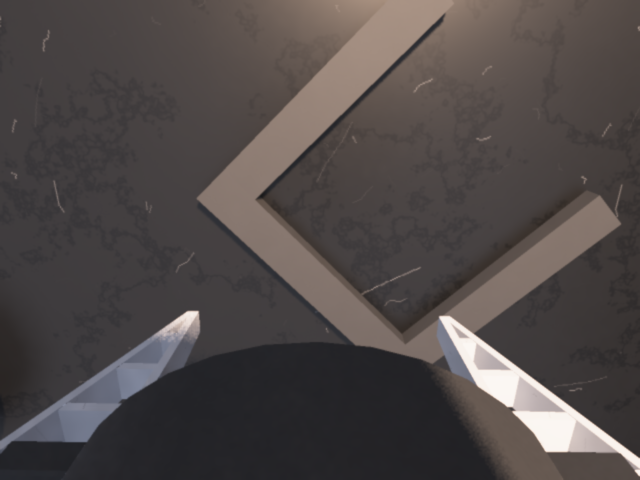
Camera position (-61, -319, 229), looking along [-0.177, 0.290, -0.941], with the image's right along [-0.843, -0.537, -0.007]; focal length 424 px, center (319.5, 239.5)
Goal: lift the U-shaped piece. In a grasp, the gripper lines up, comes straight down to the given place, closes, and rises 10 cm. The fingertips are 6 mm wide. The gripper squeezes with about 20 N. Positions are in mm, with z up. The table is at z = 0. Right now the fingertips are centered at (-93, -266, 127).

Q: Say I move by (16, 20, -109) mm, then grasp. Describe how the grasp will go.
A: The fingers miss it, and close on air.
